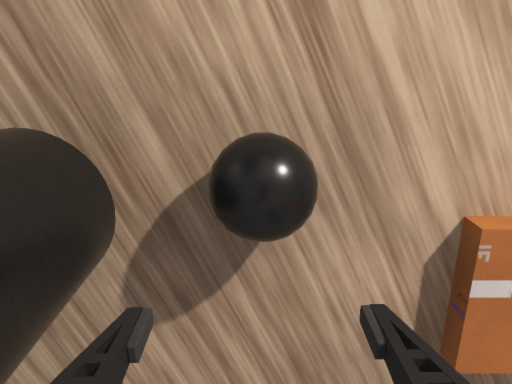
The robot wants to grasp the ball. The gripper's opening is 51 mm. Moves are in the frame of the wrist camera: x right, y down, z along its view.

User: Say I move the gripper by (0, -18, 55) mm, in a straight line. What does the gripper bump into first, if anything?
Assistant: Nothing

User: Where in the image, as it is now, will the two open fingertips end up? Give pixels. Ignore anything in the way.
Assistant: (189, 224) and (321, 222)
